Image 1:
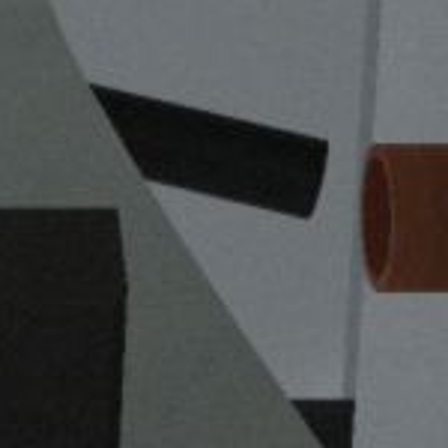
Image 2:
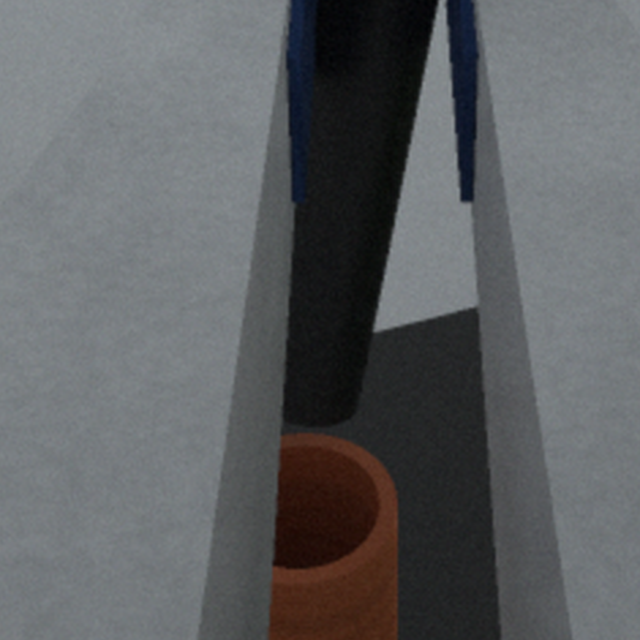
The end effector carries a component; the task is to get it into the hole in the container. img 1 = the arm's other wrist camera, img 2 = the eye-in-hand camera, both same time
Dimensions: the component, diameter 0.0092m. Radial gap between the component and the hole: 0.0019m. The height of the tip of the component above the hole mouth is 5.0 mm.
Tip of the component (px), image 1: [317, 179]
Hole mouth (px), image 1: [376, 217]
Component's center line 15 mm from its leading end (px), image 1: [185, 147]
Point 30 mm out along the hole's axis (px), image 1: [95, 216]
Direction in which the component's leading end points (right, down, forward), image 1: [0.97, 0.24, -0.07]
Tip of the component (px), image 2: [306, 394]
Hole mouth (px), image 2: [300, 504]
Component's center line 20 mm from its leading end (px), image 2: [344, 185]
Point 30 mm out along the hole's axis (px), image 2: [288, 213]
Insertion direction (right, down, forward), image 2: [0.00, 0.86, 0.50]
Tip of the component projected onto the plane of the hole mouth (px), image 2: [307, 436]
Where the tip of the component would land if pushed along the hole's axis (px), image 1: [362, 180]
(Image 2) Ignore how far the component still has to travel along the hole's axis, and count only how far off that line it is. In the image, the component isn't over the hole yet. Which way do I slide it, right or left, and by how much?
Left, 1 mm
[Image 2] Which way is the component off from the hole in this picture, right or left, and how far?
Right, 1 mm
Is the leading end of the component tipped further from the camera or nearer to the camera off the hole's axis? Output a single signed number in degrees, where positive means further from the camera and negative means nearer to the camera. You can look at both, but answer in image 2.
-9
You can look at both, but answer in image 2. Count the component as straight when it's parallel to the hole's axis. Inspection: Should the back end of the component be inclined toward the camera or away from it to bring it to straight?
The back end should be inclined 9° toward the camera.
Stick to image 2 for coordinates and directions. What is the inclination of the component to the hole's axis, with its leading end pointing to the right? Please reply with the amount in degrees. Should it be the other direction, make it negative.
-11
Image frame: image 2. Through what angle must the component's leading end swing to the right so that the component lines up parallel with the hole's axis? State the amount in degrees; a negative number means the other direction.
11
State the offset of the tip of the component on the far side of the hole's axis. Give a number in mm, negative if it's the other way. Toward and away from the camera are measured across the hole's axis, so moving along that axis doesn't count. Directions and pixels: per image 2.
8
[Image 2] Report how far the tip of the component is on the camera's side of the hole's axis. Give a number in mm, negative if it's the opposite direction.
-8
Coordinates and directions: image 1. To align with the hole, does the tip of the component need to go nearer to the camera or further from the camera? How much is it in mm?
6 mm nearer
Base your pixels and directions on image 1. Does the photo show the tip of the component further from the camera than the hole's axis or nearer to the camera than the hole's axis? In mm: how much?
6 mm further
